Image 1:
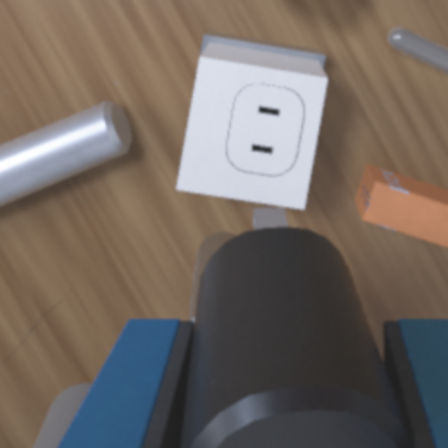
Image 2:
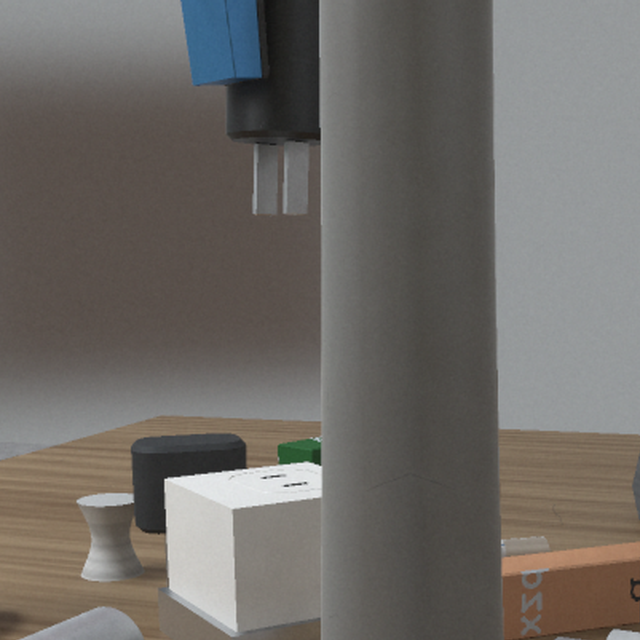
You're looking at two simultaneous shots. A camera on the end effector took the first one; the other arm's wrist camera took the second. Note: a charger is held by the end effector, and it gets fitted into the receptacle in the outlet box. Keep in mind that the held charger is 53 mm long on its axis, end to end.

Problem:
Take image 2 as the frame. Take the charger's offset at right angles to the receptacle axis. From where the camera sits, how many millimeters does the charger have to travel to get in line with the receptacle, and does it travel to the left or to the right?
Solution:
1 mm, to the left
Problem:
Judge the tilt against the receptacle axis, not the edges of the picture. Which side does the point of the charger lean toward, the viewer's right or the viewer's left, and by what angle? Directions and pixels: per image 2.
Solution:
The viewer's left, 3°
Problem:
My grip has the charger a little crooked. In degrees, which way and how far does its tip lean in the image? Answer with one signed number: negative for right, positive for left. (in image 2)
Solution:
3°
